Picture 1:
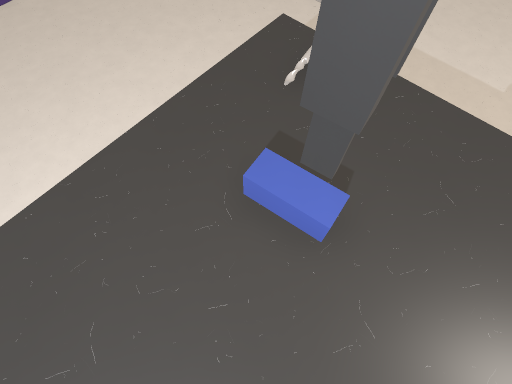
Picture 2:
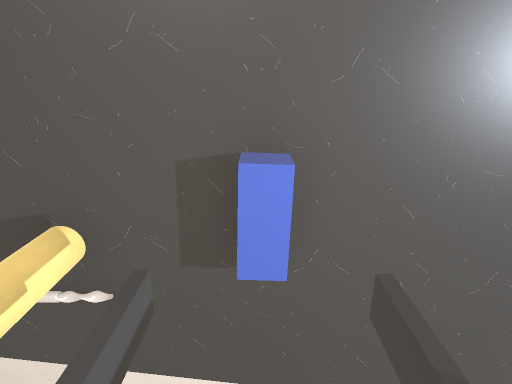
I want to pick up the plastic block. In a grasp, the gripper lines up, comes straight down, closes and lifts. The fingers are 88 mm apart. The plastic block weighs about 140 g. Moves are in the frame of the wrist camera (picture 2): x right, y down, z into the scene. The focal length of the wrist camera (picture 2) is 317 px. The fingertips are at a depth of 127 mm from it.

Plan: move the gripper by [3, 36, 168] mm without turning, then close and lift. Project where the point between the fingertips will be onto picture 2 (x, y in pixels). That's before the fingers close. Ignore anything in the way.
[261, 274]

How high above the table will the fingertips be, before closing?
6 mm

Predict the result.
The fingers miss it, and close on air.
